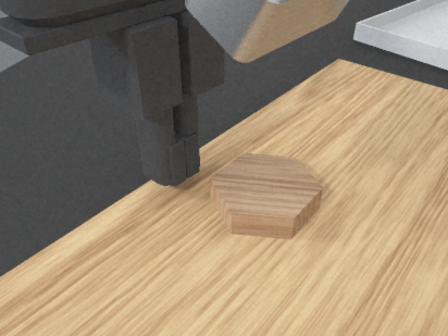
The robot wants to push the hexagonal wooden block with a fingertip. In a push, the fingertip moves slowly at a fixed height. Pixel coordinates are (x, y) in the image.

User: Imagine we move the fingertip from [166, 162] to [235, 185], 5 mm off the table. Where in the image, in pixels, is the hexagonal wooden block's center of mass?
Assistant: [265, 193]

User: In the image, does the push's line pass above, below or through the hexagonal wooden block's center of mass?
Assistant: Through it

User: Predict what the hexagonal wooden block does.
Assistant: It slides along with almost no turn.
